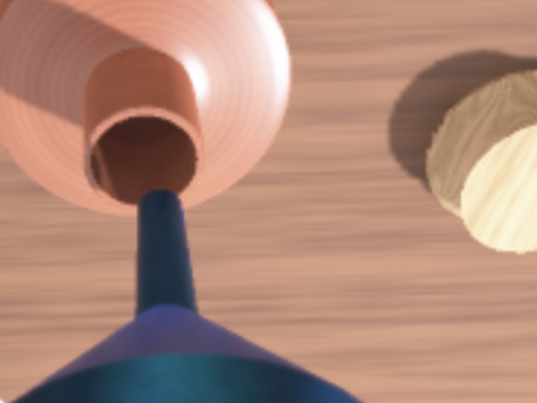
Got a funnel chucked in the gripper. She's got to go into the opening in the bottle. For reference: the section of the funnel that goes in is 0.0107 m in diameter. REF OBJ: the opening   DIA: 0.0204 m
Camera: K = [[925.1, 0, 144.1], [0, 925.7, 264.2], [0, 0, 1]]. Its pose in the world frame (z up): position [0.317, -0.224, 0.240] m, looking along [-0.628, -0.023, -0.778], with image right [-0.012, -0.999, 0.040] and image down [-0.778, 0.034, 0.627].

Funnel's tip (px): (160, 207)
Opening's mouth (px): (144, 162)
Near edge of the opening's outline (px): (140, 115)
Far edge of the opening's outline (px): (147, 206)
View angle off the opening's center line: 33 deg
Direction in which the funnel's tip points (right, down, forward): [-0.02, -0.63, 0.78]
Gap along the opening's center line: 5.6 mm
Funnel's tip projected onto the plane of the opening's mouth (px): (158, 191)
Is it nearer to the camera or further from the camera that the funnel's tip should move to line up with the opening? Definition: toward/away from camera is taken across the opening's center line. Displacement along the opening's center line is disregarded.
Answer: Nearer
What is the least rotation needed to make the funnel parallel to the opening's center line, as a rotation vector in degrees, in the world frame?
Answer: [1, 0, 0]
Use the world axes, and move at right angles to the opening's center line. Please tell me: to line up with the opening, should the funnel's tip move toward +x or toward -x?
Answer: +x
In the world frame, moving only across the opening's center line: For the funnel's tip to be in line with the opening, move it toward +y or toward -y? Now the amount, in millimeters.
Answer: +y, 2.7 mm
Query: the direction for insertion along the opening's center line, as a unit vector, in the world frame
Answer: [0.00, 0.00, -1.00]
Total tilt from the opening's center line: 1 deg
